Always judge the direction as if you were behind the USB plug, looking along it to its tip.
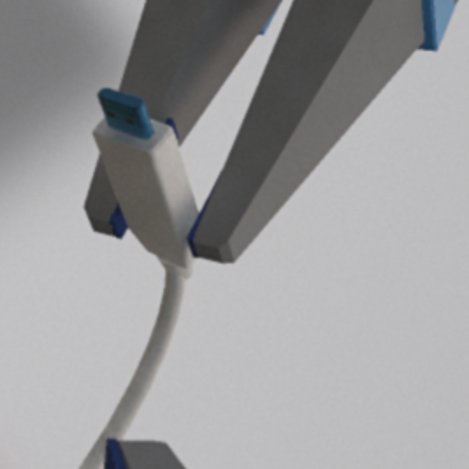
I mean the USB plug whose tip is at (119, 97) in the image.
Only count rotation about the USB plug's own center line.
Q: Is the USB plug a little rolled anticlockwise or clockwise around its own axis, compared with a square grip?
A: Anticlockwise
